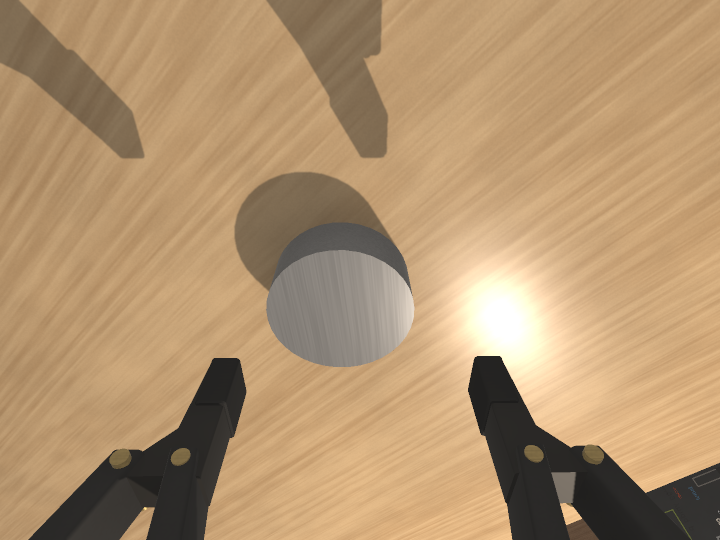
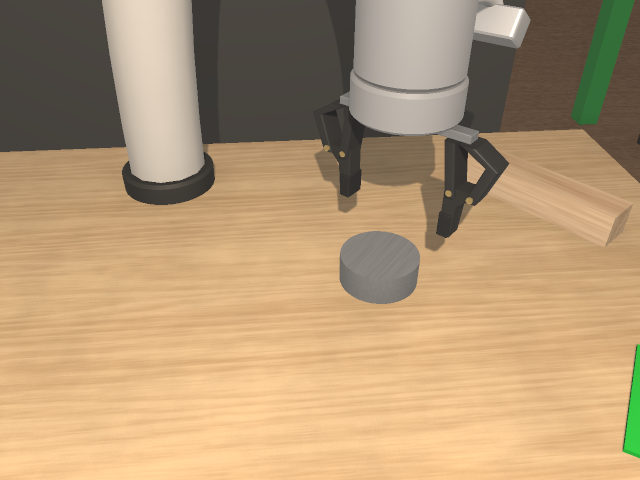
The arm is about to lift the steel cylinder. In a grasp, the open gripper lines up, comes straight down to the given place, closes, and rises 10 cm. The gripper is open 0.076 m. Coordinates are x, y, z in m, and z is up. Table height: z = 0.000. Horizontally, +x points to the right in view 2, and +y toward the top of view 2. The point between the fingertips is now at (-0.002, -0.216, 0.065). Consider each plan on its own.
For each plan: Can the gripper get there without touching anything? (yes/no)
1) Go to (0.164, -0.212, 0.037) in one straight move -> yes
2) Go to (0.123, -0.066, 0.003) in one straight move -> no
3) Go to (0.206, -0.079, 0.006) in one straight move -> no
